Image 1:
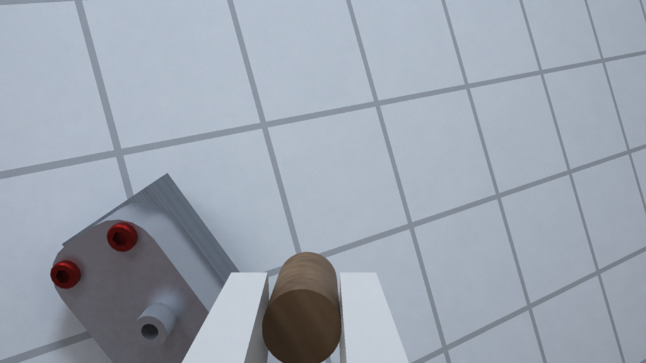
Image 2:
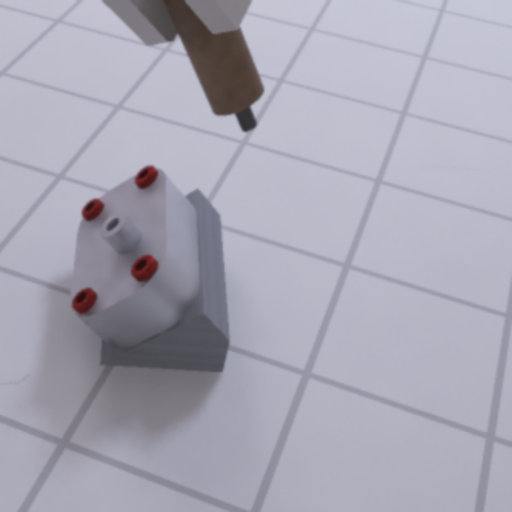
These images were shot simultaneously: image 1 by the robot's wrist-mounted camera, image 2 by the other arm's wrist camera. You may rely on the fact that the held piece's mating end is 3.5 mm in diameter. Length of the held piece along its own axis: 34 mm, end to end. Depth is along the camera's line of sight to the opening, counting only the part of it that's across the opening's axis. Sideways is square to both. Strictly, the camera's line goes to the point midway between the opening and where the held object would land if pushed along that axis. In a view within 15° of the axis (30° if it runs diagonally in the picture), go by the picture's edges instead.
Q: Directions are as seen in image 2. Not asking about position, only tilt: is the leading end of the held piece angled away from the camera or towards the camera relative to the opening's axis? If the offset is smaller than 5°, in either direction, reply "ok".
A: ok
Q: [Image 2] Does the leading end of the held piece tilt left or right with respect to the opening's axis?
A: left
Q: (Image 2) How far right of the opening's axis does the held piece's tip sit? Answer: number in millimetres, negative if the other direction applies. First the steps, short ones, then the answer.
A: Leading end at (249, 127), opening at (112, 224)
Gap along the axis ≈ 6.4 mm
Pushed straight in, it lands at (265, 149)
Its miss has a component of 164.9 px right
Scale that way ≈ 4.63 px/mm
Offset = 164.9 / 4.63 = 35.6 mm
=> 35.6
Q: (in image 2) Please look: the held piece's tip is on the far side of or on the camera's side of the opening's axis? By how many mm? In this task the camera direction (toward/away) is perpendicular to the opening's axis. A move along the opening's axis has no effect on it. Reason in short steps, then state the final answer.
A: Image 2: leading end at (249, 127), opening at (112, 224)
Image 1: leading end at (308, 273), opening at (149, 331)
Let g be the gap along the axis, d the offset away from image 2's camera, and s the offset to the right in image 2
s ≈ 35.6 mm
In image 2 it looks -5.3 mm out along the axis: 0.88 g + 0.47 d - 0.05 s = -5.3
In image 1 it looks 17.9 mm across the axis (right is positive): -1.0 d - 0.04 s = 17.9
Solving: g = 6.3 mm, d = -19.3 mm
=> 19.3 mm to the camera's side
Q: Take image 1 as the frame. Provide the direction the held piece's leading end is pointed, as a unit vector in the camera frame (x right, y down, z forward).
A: [0.00, -0.06, 1.00]
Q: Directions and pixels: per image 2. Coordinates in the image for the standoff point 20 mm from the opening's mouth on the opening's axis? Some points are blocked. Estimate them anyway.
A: (56, 165)
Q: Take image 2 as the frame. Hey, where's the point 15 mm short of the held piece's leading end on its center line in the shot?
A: (221, 60)
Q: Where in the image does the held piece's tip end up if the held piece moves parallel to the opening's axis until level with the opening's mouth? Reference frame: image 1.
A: (311, 260)
